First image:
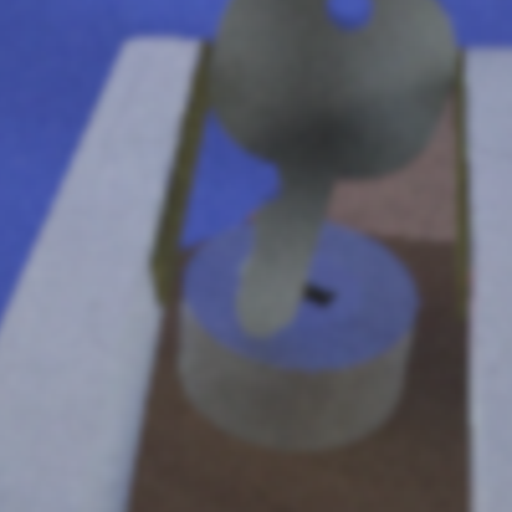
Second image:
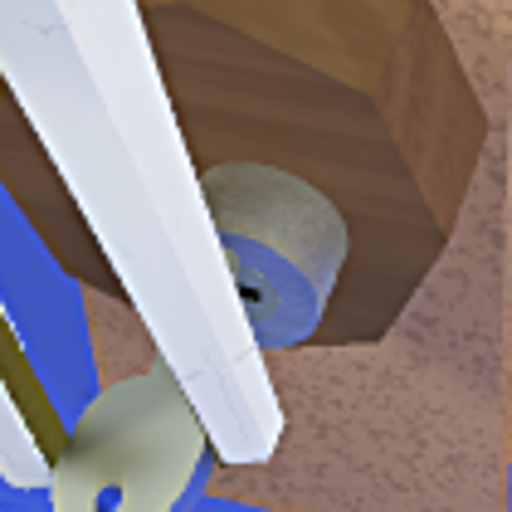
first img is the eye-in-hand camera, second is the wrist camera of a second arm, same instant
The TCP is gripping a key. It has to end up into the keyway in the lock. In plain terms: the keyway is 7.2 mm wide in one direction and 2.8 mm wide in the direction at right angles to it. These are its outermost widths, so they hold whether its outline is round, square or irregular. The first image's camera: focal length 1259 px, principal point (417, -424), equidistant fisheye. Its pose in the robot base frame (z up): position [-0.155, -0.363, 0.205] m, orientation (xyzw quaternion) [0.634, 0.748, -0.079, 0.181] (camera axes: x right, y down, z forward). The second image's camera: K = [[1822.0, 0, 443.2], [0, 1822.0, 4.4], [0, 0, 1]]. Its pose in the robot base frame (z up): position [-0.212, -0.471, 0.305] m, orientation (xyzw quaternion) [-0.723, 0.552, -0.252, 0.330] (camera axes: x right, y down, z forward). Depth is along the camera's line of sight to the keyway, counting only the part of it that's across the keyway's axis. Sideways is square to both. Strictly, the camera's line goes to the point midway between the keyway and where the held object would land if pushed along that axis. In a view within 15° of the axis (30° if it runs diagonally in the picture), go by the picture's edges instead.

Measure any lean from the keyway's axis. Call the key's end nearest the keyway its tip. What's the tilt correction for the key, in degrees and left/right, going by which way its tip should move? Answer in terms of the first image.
8° right

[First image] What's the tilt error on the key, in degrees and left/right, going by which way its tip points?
8° left

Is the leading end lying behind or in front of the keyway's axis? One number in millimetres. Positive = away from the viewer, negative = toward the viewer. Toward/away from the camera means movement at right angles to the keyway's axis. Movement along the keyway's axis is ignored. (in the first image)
-9

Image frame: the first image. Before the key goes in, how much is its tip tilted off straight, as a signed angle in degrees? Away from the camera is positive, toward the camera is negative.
-10°

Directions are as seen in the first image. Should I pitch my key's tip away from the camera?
Yes.

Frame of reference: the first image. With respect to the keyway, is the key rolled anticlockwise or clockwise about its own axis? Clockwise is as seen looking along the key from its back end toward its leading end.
Anticlockwise
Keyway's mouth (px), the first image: (300, 289)
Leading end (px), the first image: (254, 330)
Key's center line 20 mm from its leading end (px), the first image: (304, 160)
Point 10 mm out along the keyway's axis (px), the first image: (309, 218)
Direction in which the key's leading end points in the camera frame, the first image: [-0.27, 0.96, -0.02]
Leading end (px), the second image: (229, 253)
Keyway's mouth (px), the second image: (236, 290)
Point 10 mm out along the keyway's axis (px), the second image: (210, 347)
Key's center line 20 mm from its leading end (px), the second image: (169, 387)
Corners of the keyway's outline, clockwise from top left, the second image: (210, 278), (260, 289), (261, 302), (212, 292)
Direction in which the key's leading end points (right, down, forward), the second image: [0.32, -0.77, 0.55]
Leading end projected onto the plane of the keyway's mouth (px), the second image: (233, 244)
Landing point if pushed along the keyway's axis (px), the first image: (253, 341)
